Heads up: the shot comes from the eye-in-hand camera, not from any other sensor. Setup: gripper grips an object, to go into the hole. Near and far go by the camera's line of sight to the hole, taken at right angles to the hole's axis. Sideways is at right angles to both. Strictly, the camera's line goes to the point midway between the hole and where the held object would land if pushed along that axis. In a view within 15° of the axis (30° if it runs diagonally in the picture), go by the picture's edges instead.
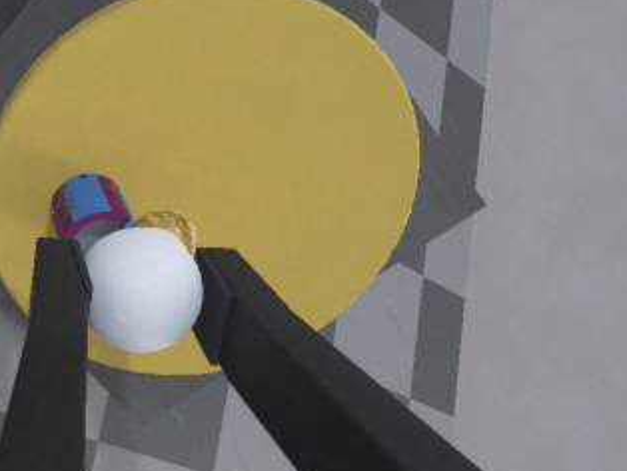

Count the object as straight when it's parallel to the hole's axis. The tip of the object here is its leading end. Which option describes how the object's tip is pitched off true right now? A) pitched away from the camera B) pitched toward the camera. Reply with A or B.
A
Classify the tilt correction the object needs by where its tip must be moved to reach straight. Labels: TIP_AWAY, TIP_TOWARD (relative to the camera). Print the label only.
TIP_TOWARD
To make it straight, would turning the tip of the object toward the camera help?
Yes
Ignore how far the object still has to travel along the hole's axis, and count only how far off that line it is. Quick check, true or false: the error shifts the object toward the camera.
True
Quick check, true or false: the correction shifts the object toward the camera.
False
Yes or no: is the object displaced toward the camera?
Yes
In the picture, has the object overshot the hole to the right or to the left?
It has overshot to the right.
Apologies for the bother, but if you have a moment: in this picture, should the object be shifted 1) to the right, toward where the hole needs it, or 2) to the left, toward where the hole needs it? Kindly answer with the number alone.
2
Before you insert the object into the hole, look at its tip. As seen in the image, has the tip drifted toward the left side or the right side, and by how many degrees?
The right side, 19 degrees
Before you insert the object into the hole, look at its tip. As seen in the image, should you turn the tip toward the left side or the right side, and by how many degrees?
The left side, 19 degrees
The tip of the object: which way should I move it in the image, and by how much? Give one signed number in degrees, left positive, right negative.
19°
